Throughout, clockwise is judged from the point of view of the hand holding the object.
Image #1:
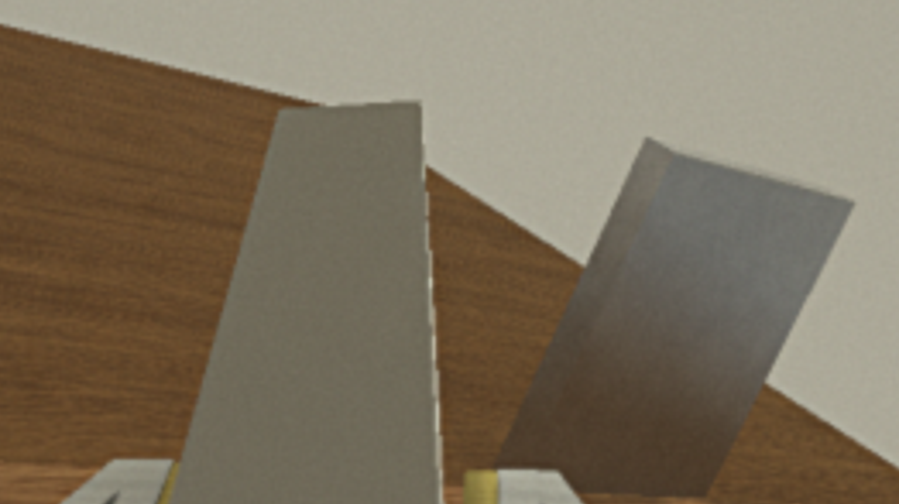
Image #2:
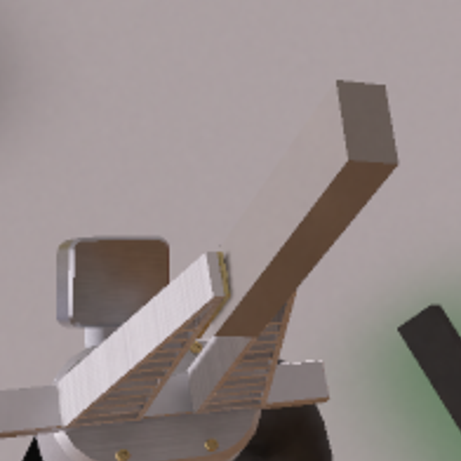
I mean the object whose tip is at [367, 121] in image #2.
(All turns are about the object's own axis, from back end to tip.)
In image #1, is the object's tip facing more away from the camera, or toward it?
away
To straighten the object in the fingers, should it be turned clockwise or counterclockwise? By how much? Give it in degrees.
clockwise, 5°
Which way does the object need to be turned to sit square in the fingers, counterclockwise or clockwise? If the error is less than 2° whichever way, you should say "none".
clockwise
